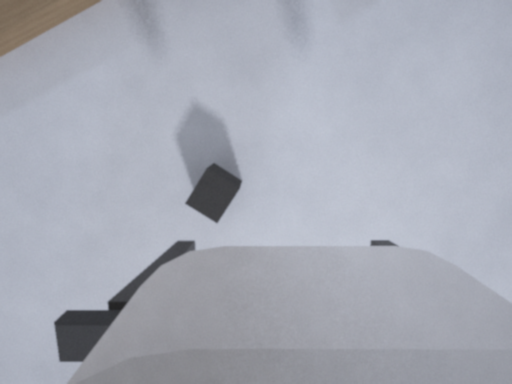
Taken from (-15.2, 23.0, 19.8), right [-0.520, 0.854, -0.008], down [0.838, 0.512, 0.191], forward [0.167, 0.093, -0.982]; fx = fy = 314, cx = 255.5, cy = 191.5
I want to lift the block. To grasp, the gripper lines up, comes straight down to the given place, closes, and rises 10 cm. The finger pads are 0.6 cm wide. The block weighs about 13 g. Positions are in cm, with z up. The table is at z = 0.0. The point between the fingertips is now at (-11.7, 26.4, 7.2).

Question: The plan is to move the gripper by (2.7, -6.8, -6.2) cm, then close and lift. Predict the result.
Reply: A finger hits the block on the way in.
